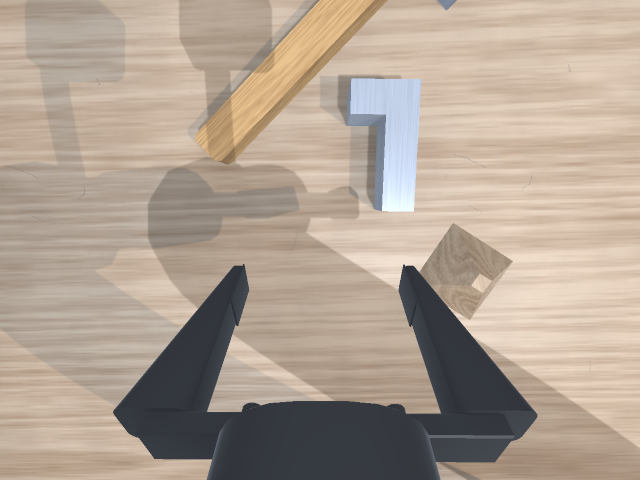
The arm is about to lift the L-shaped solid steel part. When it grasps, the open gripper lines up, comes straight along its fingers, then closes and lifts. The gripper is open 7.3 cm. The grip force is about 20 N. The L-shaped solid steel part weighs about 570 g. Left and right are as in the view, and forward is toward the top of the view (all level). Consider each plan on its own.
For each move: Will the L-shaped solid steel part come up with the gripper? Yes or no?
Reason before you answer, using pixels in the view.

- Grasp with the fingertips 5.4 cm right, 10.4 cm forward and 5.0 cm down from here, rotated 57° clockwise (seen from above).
Open fingertips: (383, 27) and (446, 137)
Their height above the table: 4.5 cm
Way in: clear.
Between the pads: nothing. They close 1.1 cm short of it.
Answer: No

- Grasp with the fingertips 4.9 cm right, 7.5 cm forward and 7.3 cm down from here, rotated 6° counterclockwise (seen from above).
Open fingertips: (341, 149) and (448, 136)
Their height above the table: 2.2 cm
Way in: clear.
The fingers overlap it by 1.5 cm from their tips.
Width at the pads: 2.3 cm
Once gripped, the pads press on it head-on.
Weight: about 570 g
Center of mass: (388, 141)
The pads can hold that.
Answer: Yes

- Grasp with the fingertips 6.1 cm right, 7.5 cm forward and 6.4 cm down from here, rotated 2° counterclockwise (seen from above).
Open fingertips: (361, 141) and (474, 137)
Their height above the table: 3.1 cm
Way in: clear.
The fingers overlap it by 0.4 cm from their tips.
Width at the pads: 2.2 cm
Once gripped, the pads press on it about 5° from head-on.
Weight: about 570 g
Center of mass: (388, 141)
The pads can hold that.
Answer: Yes

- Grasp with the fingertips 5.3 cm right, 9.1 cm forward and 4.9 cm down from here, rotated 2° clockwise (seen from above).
Open fingertips: (351, 104) and (474, 108)
Their height above the table: 4.7 cm
Way in: clear.
Between the pads: nothing. They close 1.3 cm short of it.
Answer: No

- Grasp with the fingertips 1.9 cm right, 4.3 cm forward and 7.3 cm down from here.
Open fingertips: (298, 190) and (402, 190)
Their height above the table: 2.2 cm
Way in: a finger hits the L-shaped solid steel part at (405, 209).
Answer: No
